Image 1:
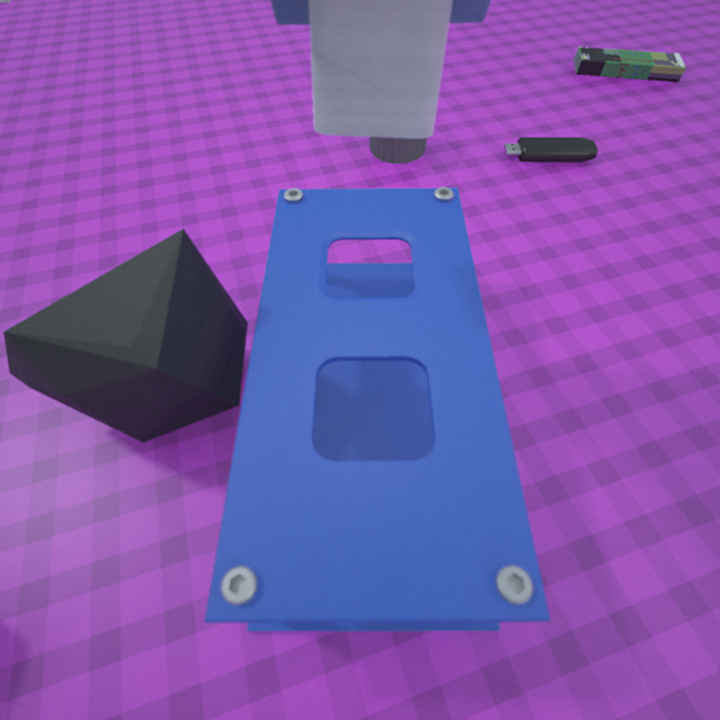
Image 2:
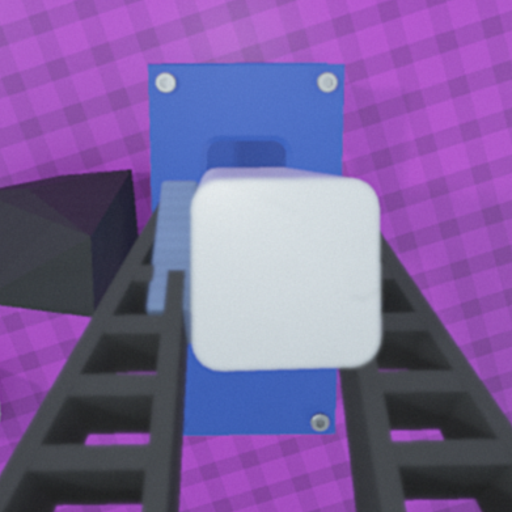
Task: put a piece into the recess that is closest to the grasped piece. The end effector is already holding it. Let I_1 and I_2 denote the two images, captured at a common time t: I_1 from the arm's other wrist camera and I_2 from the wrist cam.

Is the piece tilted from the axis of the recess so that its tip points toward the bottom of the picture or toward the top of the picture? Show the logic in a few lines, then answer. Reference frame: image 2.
Tip at (250, 216)
50 mm back along its center line: (272, 252)
If it were straight, that would be at (258, 309)
The difference has a component of 54.9 px toward the top of the picture
At about 6.33 px/mm, that's 54.9 / 6.33 = 8.7 mm
Its rear end leans asin(8.7 / 50) = 10° that way, so its tip points toward the bottom of the picture
So: down
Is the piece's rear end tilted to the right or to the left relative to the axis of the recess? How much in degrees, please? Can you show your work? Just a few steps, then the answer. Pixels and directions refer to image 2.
Tip at (250, 216)
50 mm back along its center line: (272, 252)
If it were straight, that would be at (258, 309)
The difference has a component of 14.2 px to the right
At about 6.66 px/mm, that's 14.2 / 6.66 = 2.1 mm
Its rear end leans asin(2.1 / 50) = 2° that way, so its tip points to the left
So: 2° right
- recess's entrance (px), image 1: (369, 263)
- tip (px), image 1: (372, 117)
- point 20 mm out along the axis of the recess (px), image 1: (370, 201)
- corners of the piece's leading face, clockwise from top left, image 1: (320, 98), (422, 102), (435, 139), (312, 135)
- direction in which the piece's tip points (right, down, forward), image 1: [-0.04, 0.70, 0.72]
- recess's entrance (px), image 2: (246, 180)
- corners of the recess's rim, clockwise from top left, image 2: (206, 141), (286, 141), (285, 218), (207, 219)
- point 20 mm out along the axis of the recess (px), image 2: (248, 196)
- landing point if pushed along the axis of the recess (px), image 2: (247, 180)
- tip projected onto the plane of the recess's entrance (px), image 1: (370, 263)
